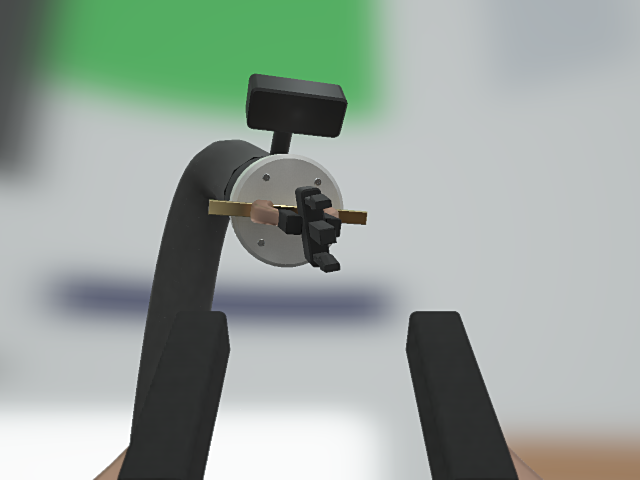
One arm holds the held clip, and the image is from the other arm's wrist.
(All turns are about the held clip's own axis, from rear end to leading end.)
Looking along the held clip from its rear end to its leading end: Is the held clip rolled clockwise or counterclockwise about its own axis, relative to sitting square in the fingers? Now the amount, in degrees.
14° clockwise
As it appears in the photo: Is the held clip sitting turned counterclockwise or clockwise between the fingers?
counterclockwise
